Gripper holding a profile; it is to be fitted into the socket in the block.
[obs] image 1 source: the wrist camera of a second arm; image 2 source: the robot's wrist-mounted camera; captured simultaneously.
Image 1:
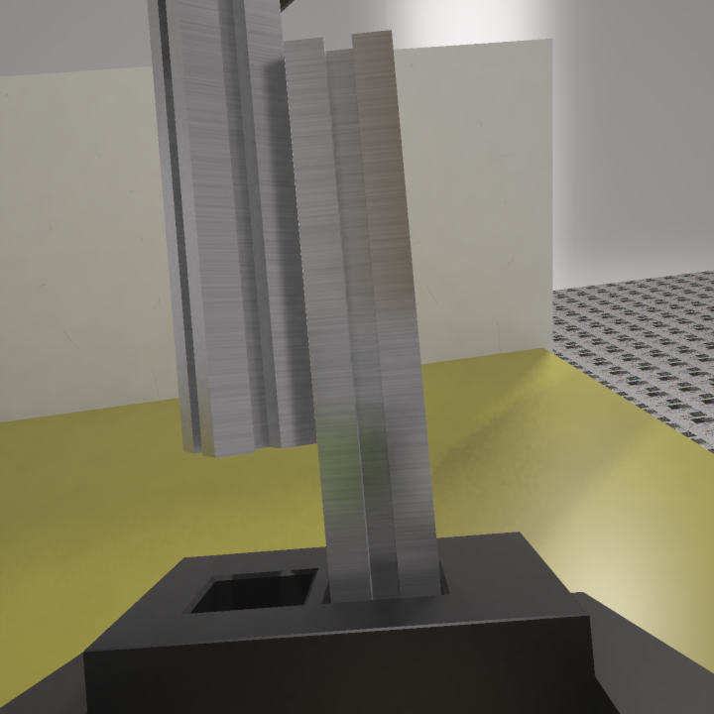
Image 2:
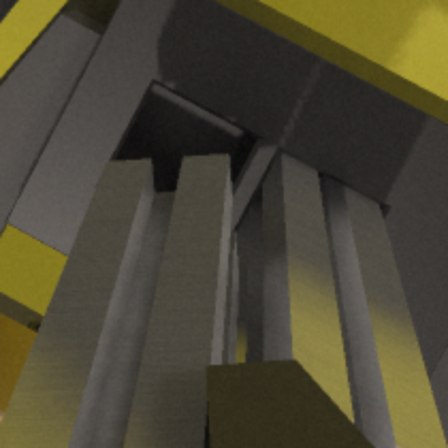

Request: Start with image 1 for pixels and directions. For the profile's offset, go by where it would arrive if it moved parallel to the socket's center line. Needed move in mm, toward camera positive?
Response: -1.3 mm
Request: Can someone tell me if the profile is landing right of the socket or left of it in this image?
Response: It's landing right of it.
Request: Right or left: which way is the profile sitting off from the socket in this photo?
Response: right
